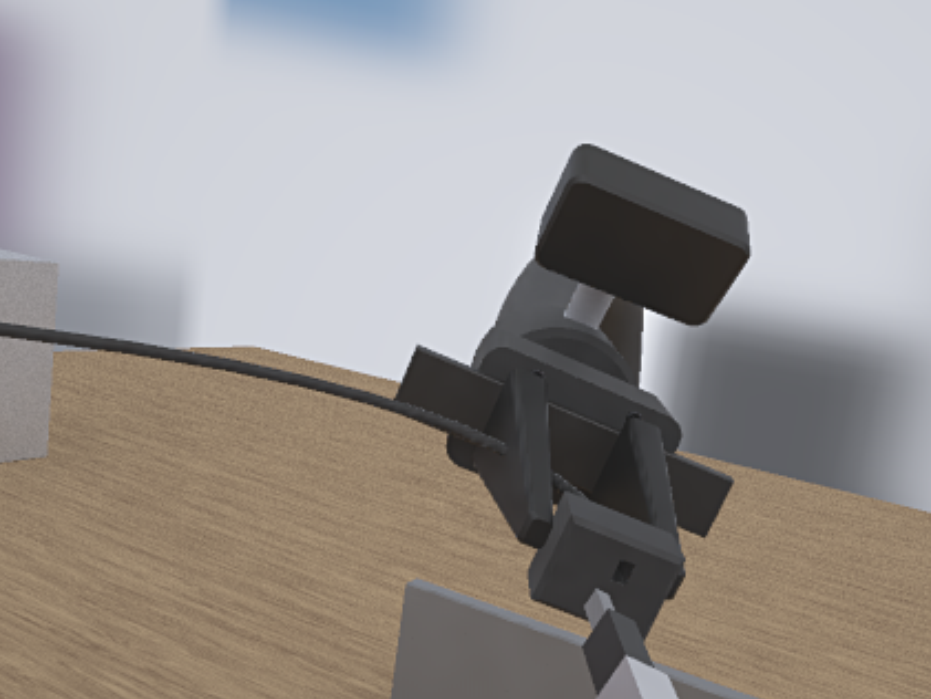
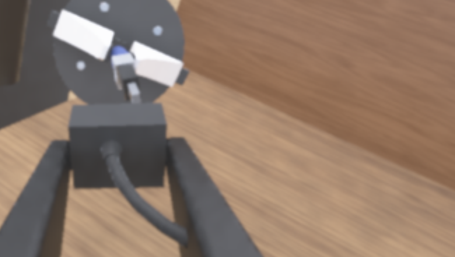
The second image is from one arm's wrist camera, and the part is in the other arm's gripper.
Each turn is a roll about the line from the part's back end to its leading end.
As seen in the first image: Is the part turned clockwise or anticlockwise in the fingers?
clockwise
